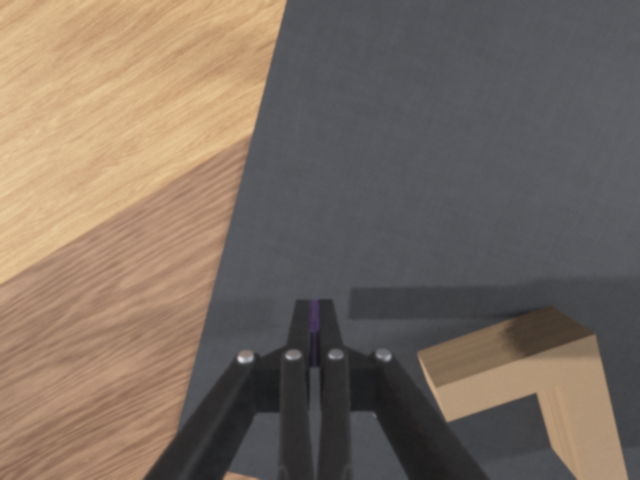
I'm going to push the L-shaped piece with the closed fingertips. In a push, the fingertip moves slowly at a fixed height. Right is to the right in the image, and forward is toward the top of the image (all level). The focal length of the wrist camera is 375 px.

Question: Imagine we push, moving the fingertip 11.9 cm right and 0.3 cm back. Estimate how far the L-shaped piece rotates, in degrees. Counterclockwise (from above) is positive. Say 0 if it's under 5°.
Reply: -12

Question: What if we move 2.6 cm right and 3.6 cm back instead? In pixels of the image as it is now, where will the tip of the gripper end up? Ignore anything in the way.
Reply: (369, 386)

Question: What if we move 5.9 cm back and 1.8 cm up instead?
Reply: (314, 458)

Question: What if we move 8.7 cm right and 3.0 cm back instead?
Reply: (500, 372)

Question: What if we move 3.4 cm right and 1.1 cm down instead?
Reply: (385, 305)
